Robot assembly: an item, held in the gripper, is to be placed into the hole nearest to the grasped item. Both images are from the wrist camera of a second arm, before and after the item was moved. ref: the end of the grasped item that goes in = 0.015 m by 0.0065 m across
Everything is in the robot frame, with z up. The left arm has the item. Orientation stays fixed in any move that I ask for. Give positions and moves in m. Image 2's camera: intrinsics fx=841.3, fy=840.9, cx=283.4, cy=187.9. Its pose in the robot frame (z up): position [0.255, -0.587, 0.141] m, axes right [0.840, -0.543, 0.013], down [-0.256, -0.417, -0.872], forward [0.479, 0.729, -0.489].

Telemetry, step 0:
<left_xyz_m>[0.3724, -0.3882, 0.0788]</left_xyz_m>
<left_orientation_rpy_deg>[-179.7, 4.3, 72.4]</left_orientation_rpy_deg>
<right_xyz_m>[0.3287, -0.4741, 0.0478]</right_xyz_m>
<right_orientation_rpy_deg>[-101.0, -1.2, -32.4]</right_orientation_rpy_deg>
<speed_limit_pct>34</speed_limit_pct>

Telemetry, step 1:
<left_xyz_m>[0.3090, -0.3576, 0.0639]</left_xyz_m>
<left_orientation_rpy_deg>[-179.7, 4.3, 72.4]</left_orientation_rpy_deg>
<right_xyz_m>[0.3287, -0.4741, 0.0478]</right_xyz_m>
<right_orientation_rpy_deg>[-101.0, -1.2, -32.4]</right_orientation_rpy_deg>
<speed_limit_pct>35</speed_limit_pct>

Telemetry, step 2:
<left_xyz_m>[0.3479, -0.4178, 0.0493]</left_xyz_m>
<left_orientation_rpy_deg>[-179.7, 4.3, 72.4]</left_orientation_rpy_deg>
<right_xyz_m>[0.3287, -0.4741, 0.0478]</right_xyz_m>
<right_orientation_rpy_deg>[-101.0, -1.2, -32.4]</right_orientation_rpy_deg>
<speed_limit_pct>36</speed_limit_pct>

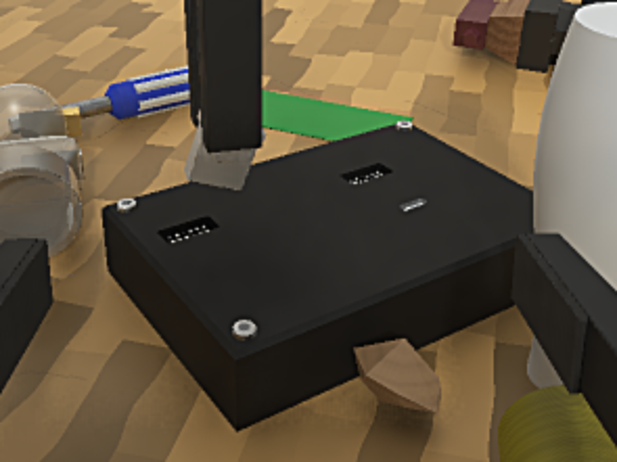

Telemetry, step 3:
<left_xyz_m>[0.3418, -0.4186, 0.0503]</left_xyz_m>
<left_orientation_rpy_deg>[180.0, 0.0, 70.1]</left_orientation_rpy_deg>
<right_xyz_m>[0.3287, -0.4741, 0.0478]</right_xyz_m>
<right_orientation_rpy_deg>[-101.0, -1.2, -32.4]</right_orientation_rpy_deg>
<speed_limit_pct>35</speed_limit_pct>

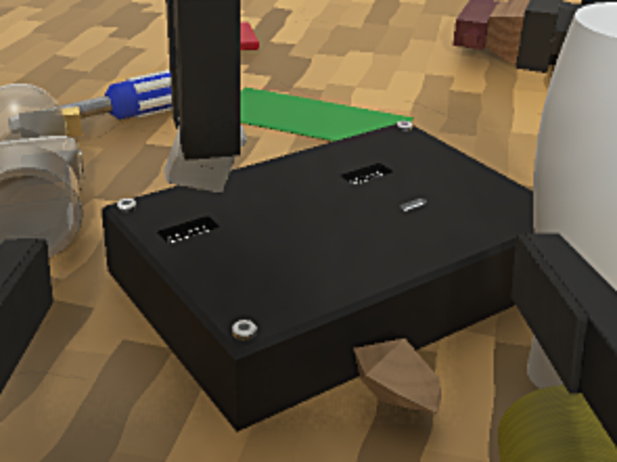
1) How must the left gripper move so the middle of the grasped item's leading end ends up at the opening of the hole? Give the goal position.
[0.3399, -0.4187, 0.0365]

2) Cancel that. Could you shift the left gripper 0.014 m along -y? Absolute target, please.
[0.3418, -0.4326, 0.0503]

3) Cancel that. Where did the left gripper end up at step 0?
[0.3724, -0.3882, 0.0788]
